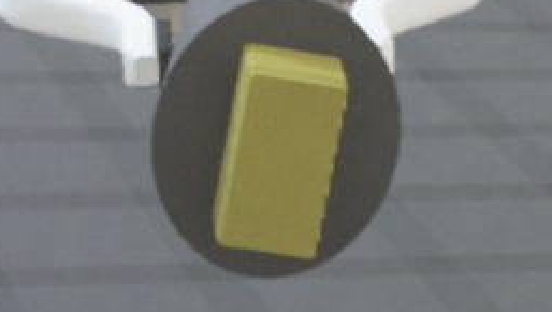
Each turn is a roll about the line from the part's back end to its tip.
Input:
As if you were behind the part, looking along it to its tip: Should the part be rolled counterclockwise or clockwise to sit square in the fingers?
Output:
Clockwise
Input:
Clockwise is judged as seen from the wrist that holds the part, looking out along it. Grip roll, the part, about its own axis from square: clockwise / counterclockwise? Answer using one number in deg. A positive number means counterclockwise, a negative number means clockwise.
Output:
+12
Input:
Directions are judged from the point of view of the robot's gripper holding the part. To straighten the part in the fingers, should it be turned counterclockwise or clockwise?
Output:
Clockwise
